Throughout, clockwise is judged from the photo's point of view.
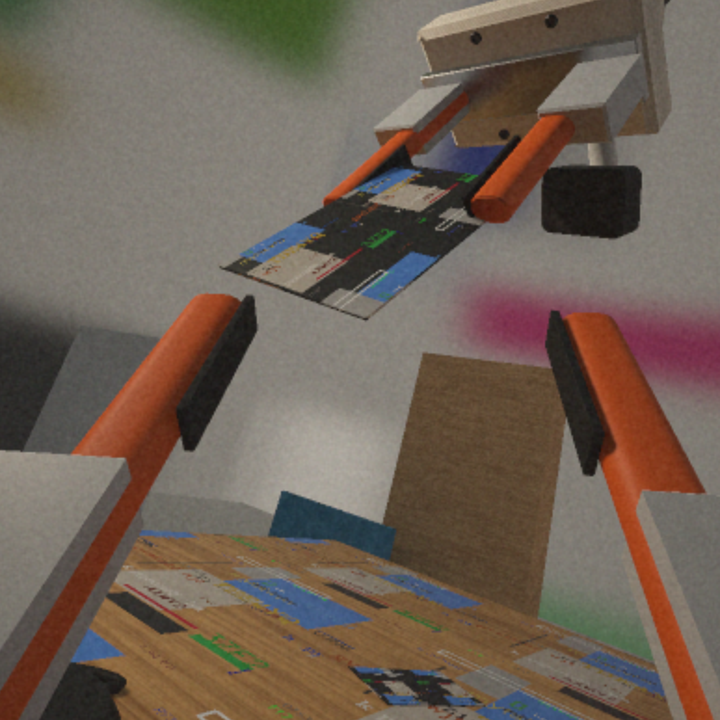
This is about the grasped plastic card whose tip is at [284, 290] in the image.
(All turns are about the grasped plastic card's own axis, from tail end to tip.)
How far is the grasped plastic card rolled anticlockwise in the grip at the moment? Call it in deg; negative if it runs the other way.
-10
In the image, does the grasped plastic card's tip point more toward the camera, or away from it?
toward
